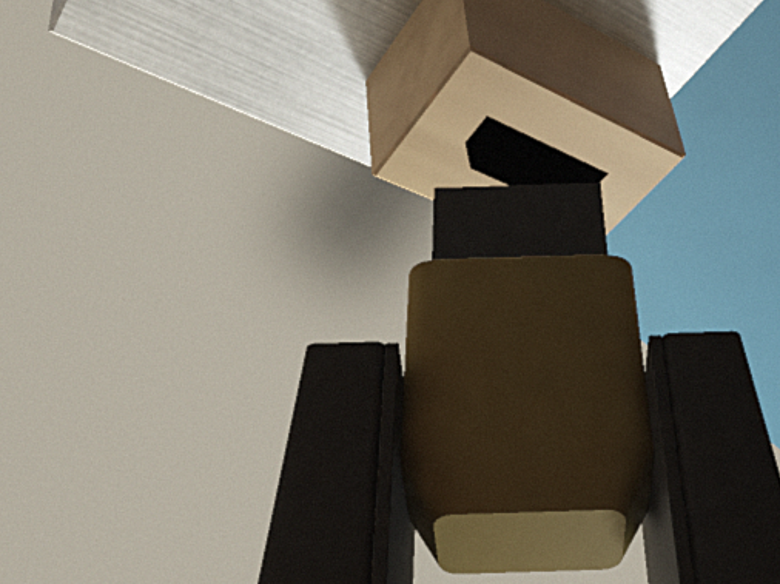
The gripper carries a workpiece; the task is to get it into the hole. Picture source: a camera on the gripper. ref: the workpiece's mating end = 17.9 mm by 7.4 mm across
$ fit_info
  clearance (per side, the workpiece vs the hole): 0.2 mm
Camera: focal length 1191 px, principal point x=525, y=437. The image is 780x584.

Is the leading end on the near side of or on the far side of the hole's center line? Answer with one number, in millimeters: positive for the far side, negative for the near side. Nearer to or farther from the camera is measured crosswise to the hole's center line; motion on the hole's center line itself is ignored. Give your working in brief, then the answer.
Leading end at x=517, y=210, hole at x=531, y=166
Gap along the axis ≈ 14.0 mm
Pushed straight in, it lands at x=504, y=124
Its miss has a component of 46.1 px to the near side
Scale that way ≈ 6.38 px/mm
Offset = 46.1 / 6.38 = 7.2 mm
So: -7.2
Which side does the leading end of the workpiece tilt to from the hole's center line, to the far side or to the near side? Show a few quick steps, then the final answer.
If it were straight, the workpiece would be seen about 45° from end-on
It's seen about 41° from end-on
Its back end leans 45 - 41 = 4° to the near side, so its leading end points to the far side
So: far side
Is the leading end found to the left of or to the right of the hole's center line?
left
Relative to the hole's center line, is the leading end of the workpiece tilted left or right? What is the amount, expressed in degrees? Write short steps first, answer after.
Leading end at x=517, y=210
30 mm back along its center line: x=525, y=422
If it were straight, that would be at x=553, y=433
The difference has a component of 25.5 px left
At about 10.5 px/mm, that's 25.5 / 10.5 = 2.4 mm
Its back end leans asin(2.4 / 30) = 5° that way, so its leading end points right
So: 5 degrees right
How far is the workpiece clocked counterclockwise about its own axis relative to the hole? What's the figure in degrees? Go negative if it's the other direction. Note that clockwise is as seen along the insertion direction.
36
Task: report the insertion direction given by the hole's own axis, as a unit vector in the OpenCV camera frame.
[-0.12, -0.82, 0.56]
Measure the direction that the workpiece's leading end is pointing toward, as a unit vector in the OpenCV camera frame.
[-0.03, -0.79, 0.62]
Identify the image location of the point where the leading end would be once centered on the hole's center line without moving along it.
x=545, y=251
